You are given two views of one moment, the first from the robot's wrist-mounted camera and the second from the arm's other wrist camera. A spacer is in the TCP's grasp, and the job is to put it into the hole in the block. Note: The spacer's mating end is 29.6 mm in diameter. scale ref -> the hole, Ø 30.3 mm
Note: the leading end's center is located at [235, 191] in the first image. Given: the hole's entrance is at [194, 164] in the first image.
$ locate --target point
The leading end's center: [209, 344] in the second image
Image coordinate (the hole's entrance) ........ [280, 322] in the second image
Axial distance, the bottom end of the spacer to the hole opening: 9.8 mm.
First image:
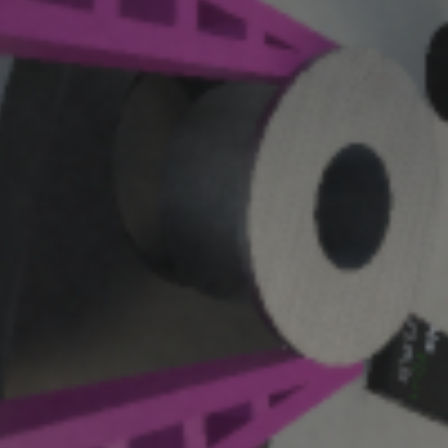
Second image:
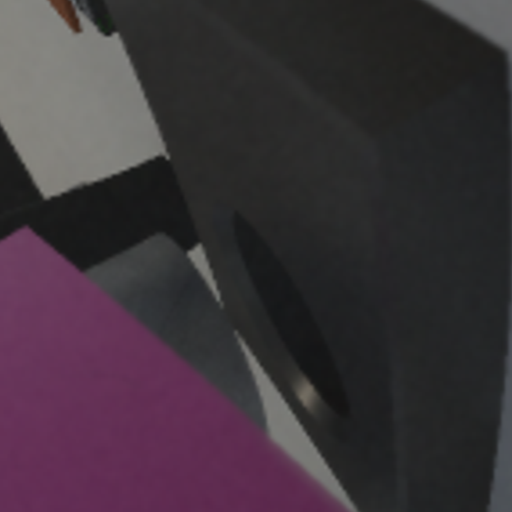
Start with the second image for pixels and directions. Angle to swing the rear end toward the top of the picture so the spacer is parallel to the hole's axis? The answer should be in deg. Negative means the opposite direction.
-2
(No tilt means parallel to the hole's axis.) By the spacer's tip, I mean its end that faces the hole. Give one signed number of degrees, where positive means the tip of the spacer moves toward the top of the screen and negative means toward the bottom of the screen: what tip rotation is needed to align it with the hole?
2
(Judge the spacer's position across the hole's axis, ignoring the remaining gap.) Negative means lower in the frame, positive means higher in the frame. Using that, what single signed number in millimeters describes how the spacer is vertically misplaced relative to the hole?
+2.3 mm
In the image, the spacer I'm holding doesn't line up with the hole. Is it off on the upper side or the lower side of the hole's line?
upper
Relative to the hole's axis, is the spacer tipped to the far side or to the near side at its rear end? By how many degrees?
near side, 5°
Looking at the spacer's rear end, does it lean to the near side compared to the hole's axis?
yes
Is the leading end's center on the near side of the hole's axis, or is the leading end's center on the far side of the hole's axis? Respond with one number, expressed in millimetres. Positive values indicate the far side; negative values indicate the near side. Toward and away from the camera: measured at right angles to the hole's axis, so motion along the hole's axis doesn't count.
-3.2
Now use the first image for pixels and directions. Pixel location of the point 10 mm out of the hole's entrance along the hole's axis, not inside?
[242, 164]
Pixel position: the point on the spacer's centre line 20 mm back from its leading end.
[337, 205]
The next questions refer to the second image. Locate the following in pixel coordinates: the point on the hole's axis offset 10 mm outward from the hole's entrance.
[214, 363]
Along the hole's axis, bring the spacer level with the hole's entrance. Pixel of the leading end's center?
[276, 303]
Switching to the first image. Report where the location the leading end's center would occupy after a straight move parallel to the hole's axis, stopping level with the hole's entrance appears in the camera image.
[188, 191]
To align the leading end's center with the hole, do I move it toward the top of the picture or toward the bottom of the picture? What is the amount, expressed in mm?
up, 3.7 mm
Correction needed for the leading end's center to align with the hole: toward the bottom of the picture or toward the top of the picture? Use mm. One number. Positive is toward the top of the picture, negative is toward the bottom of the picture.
3.7
